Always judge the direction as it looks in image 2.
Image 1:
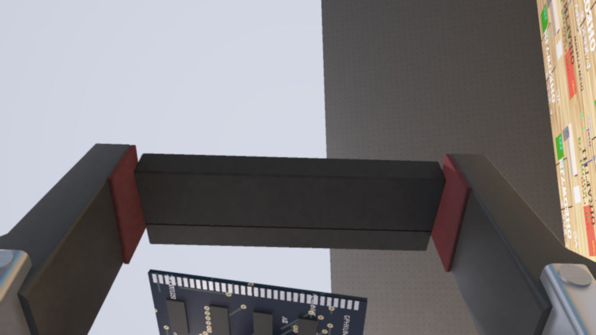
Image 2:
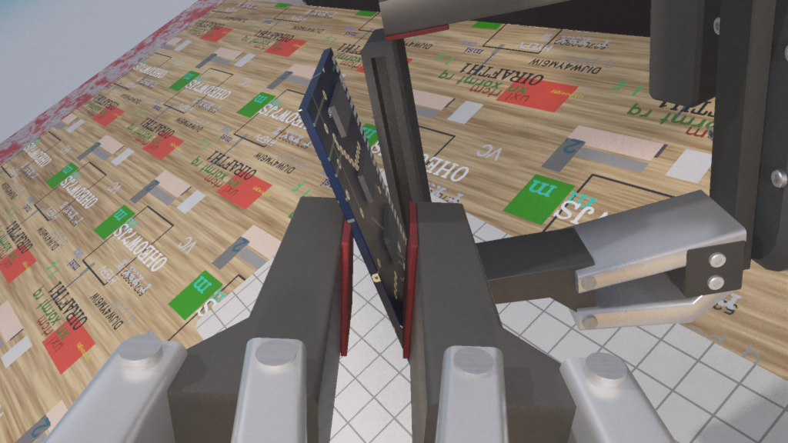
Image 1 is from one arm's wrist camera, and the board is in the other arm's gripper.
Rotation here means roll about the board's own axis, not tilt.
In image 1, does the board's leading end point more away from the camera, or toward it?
toward
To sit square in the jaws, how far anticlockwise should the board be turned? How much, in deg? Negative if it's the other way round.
-22.1
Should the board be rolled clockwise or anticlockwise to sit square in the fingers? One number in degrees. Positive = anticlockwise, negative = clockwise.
-22.1
